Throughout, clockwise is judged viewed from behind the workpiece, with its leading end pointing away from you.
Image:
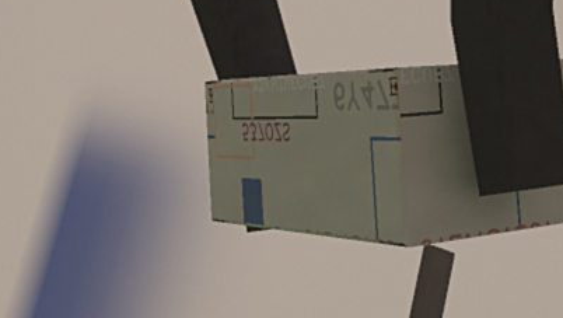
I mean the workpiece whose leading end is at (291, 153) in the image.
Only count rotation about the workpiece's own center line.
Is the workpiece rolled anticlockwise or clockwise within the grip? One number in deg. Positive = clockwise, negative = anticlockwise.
-8

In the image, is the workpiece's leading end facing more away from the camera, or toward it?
Toward
